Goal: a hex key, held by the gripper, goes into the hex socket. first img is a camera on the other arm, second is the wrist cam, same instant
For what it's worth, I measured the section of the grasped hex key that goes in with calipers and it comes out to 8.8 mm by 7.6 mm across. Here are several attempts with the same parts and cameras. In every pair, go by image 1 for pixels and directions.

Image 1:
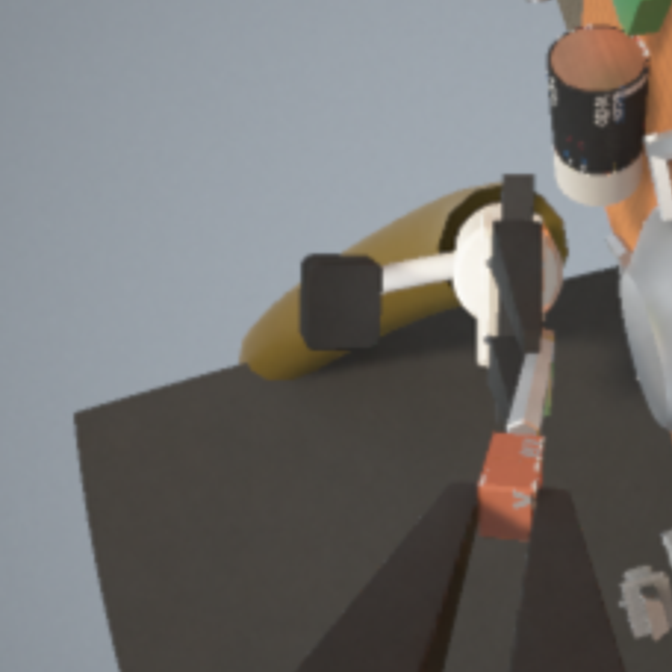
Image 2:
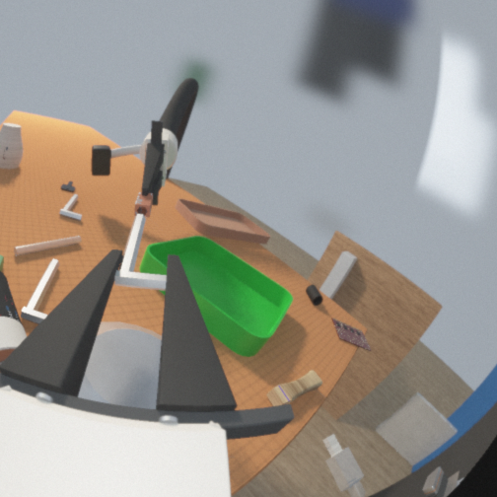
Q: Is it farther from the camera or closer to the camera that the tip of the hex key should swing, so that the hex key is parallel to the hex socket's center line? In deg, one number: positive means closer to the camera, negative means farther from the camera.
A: 0
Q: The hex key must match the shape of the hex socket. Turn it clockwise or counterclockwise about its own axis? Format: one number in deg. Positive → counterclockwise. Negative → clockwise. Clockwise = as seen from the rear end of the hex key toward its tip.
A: 0
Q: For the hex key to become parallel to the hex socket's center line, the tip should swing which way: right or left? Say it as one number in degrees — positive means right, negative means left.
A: 0
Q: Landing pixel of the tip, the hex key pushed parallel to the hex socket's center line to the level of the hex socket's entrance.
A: [518, 458]

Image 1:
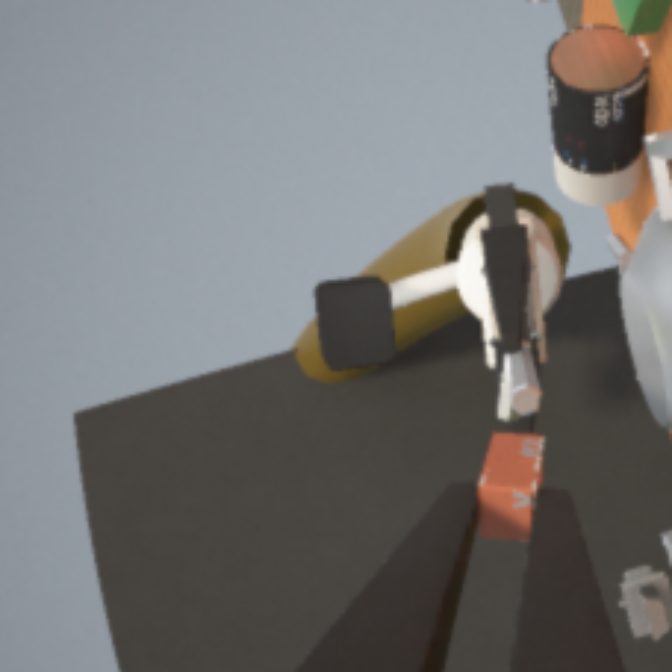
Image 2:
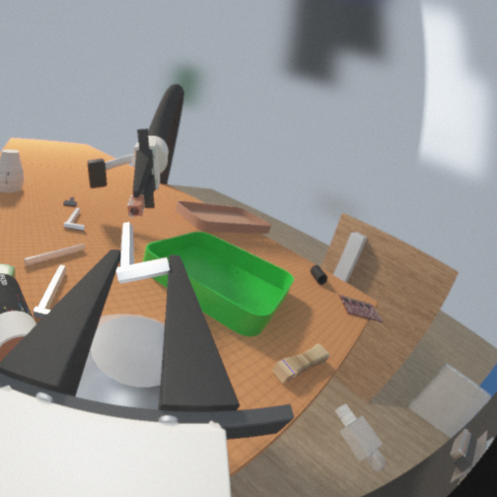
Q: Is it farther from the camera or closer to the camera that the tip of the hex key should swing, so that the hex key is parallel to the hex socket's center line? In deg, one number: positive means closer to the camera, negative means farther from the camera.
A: -10
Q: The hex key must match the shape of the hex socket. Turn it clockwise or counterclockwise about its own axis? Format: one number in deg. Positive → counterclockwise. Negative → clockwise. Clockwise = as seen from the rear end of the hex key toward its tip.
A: -6
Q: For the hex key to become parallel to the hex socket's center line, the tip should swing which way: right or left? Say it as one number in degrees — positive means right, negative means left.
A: -6
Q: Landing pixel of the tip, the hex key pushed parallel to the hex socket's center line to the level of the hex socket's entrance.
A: [513, 451]

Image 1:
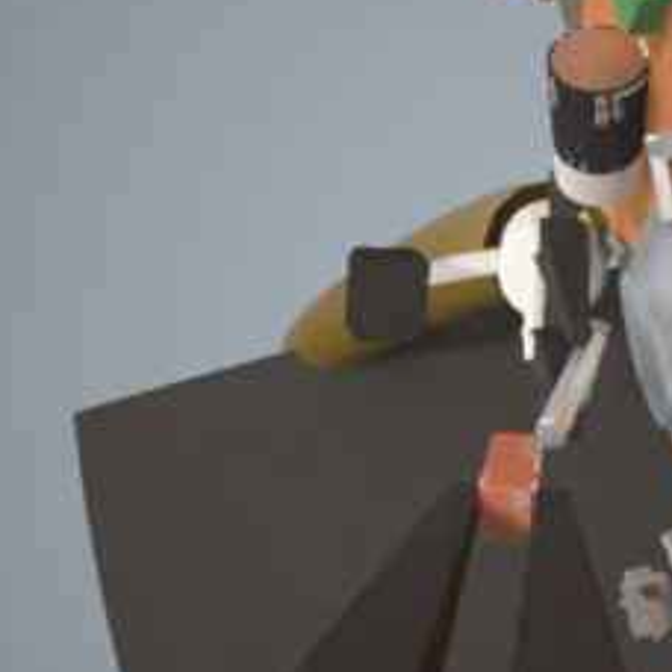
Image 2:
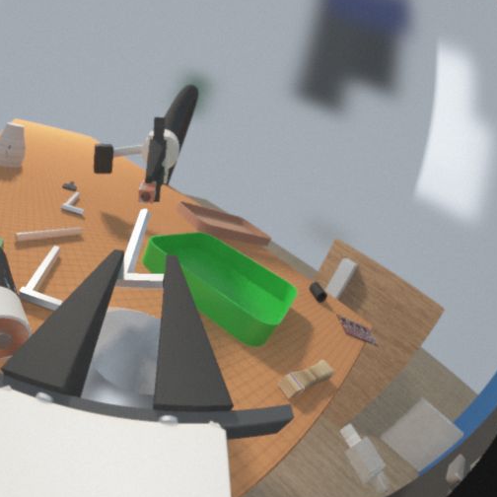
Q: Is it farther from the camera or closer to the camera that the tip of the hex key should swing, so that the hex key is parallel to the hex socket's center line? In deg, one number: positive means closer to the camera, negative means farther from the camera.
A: 5
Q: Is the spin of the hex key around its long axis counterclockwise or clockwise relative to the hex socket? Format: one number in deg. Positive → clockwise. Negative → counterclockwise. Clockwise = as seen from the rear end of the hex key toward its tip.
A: -11
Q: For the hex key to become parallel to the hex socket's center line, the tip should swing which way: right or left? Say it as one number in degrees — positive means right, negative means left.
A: 8
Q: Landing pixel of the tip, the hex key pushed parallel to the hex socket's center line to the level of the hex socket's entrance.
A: [546, 467]

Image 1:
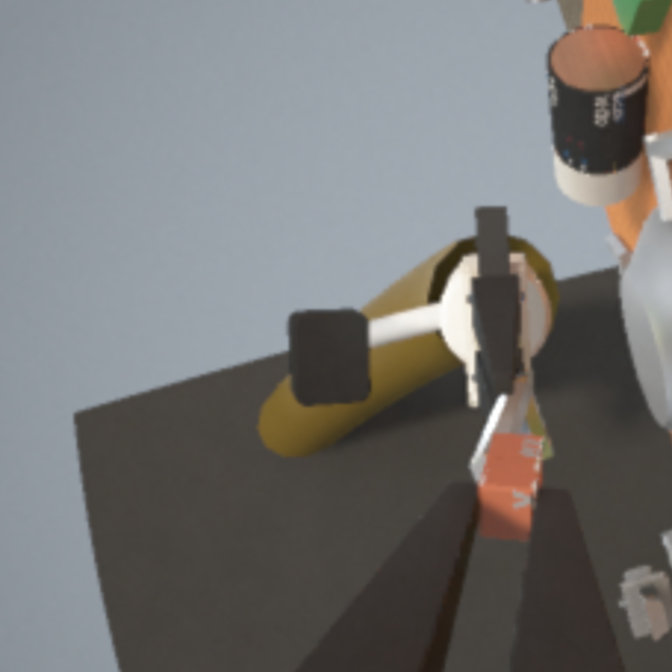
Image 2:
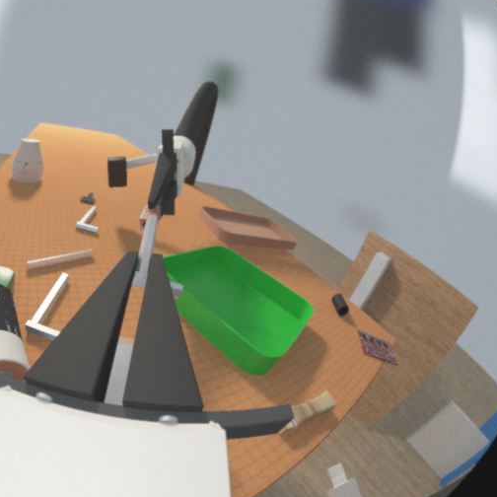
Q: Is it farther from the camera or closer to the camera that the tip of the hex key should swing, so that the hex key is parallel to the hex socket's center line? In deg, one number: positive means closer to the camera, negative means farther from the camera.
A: -6
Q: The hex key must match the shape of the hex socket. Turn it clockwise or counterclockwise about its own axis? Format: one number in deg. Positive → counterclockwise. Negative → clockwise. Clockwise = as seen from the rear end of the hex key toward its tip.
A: 22
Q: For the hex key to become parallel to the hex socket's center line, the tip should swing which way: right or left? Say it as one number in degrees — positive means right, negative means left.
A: 2
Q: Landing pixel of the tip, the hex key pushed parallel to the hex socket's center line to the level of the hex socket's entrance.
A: [486, 475]
